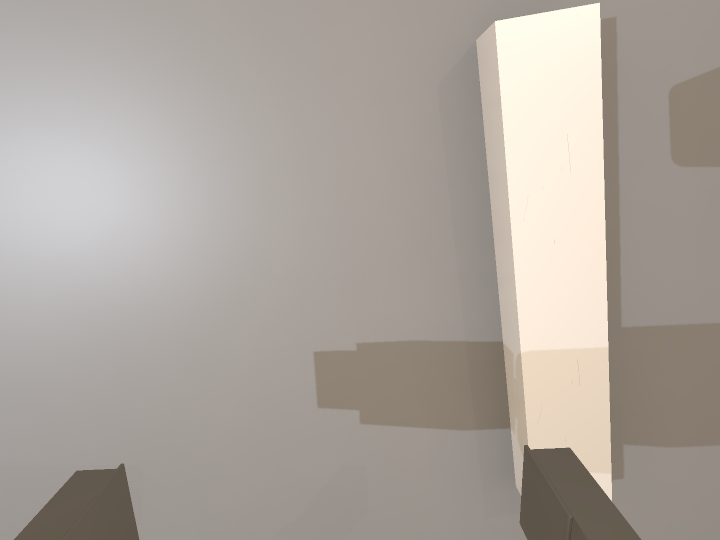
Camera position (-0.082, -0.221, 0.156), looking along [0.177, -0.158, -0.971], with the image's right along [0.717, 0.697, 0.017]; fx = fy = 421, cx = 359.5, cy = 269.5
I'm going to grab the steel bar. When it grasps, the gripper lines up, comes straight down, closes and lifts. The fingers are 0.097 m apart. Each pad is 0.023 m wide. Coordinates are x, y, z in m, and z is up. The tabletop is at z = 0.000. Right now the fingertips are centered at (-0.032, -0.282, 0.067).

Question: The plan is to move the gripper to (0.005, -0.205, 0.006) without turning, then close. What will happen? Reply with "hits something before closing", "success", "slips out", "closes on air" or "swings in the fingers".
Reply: success

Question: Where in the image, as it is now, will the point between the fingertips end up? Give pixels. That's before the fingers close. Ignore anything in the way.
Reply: (549, 303)

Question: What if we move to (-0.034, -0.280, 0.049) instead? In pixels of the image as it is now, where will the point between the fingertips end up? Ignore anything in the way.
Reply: (329, 438)
